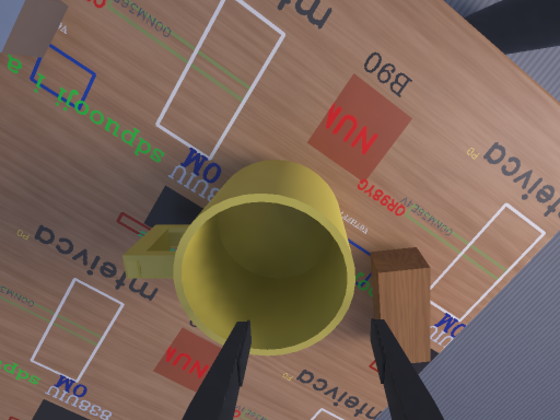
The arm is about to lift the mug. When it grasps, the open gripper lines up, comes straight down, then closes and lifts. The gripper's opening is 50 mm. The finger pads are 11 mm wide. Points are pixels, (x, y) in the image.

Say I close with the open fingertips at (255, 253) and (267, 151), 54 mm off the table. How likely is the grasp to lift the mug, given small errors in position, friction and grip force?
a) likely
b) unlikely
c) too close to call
a
